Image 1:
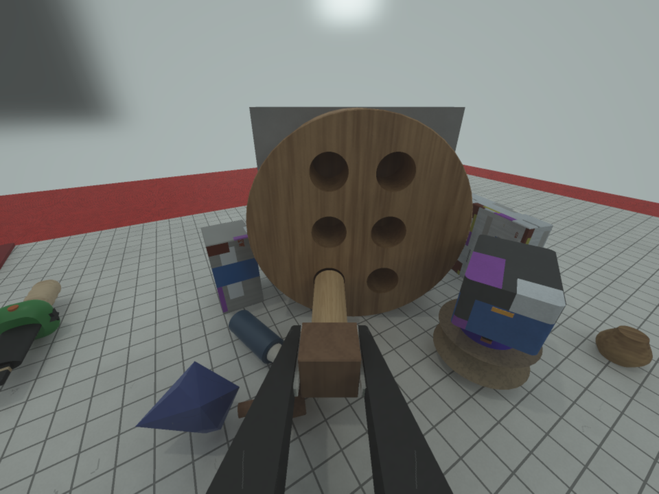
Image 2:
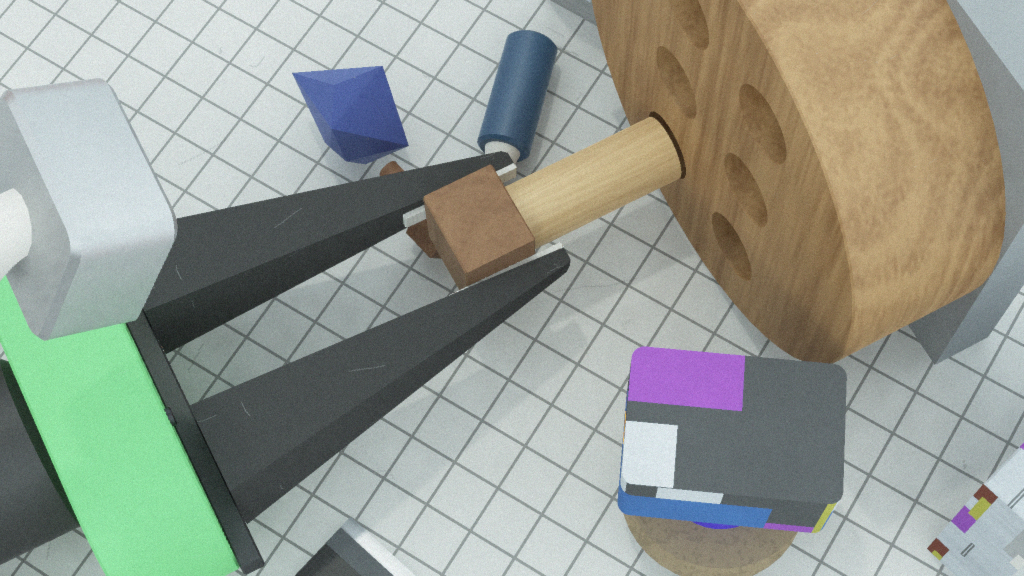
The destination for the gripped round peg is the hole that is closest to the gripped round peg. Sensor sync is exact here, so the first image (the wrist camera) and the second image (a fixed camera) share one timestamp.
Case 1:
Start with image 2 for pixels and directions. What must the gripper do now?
It's lined up and straight, so push it straight in.
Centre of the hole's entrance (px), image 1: (329,281)
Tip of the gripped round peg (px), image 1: (329,282)
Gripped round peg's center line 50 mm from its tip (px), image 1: (329,343)
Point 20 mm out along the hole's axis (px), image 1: (329,301)
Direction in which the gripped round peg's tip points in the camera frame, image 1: [0.00, -0.49, 0.87]
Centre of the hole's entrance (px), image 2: (667,145)
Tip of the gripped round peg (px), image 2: (663,147)
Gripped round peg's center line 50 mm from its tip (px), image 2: (508,224)
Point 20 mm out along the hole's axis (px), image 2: (605,175)
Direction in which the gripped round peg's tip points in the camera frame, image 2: [0.88, -0.44, 0.16]
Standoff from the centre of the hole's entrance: 1.2 mm
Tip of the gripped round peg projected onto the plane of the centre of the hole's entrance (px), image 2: (667,146)
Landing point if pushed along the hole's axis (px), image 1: (329,281)
